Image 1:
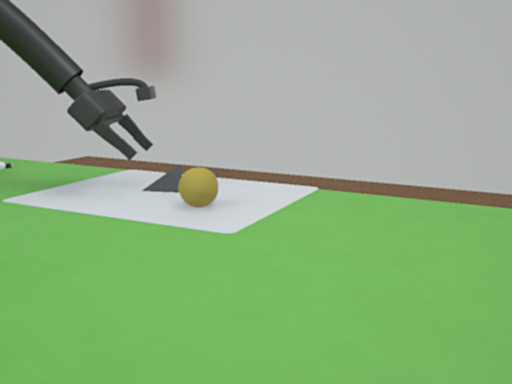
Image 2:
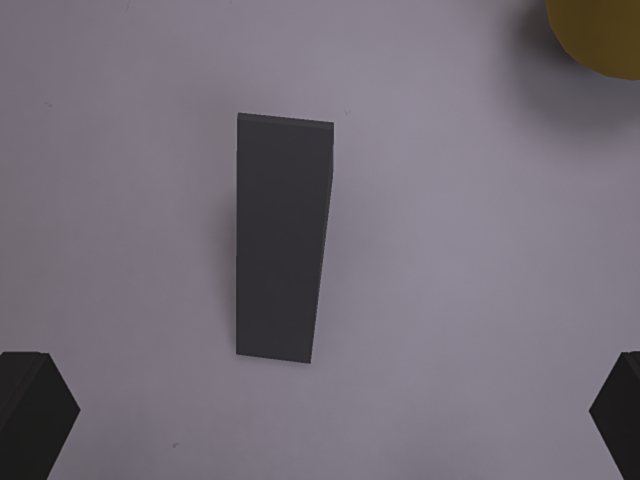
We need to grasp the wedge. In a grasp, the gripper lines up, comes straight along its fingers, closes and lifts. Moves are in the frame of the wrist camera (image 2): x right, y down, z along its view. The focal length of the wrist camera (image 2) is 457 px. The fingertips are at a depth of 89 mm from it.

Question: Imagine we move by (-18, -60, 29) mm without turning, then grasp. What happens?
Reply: The fingers miss it, and close on air.

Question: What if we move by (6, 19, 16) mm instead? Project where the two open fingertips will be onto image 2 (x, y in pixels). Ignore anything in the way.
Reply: (132, 444) and (588, 445)

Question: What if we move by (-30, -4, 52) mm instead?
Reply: (63, 317) and (399, 316)

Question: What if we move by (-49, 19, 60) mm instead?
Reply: (19, 383) and (335, 384)
